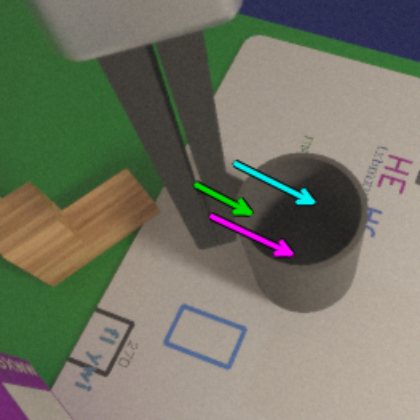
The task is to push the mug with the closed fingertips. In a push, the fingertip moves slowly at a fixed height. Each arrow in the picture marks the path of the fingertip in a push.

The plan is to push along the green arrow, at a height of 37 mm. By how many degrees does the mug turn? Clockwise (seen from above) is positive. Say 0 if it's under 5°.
0
